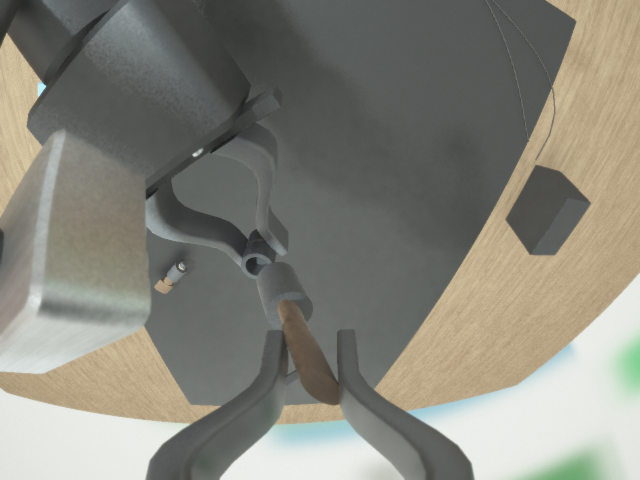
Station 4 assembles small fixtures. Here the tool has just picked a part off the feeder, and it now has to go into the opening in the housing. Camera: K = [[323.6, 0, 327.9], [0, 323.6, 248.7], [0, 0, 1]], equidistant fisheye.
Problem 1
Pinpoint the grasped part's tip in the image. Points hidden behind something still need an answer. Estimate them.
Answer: [273, 270]

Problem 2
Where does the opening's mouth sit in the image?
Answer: [257, 266]

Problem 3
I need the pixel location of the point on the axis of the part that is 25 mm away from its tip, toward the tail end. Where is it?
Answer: [284, 299]

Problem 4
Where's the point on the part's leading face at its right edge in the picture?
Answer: [281, 271]

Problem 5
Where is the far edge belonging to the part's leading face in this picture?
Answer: [272, 278]

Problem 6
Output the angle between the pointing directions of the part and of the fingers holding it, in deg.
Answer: 19 degrees

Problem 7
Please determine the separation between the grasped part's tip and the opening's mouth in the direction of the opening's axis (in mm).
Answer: 3 mm

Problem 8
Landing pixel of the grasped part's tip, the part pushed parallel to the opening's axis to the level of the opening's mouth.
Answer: [273, 266]

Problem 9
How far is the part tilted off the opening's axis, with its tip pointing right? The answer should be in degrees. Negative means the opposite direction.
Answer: -15

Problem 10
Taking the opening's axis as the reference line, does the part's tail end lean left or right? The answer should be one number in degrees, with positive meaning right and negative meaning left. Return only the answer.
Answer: 15

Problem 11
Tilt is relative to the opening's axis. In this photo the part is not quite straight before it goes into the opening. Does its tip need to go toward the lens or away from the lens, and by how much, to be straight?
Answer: Toward the lens, 15°

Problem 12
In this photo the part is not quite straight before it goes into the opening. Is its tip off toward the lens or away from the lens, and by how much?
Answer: Away from the lens, 15°

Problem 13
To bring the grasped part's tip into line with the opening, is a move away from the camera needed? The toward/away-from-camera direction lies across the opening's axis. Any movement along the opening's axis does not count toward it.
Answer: yes
